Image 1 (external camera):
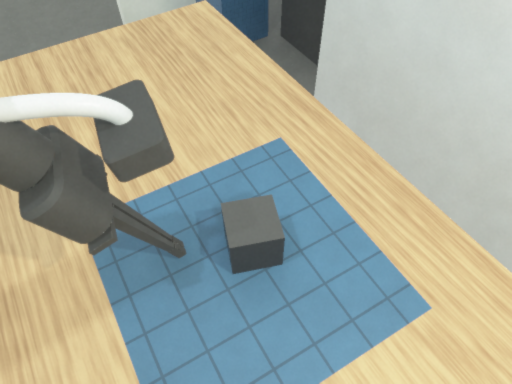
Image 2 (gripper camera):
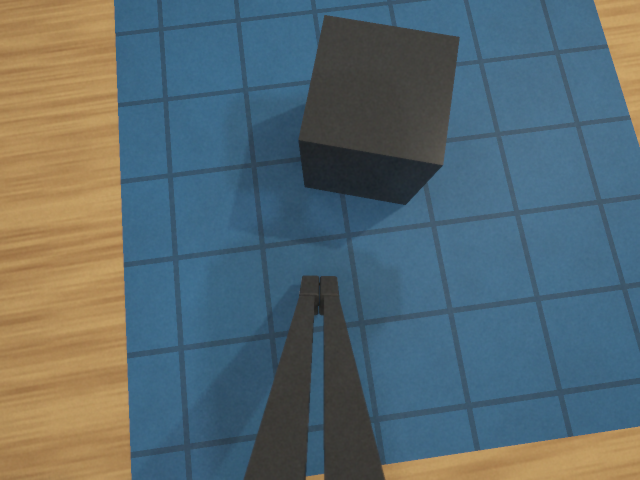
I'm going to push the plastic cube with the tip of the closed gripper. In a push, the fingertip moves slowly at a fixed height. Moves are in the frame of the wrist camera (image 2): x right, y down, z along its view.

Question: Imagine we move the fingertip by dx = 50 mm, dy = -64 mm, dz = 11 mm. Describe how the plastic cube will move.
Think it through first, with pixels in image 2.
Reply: The push goes from [319, 285] to [421, 151].
In image 2, it goes mostly up.
The center of mass is at [370, 123]. Projected to the push's height, it's at [364, 143].
The push's line passes right of the center of mass.
Pushing up, right of the center of mass, turns it counterclockwise.
Answer: It slides, and turns counterclockwise by about 40° (seen from above).
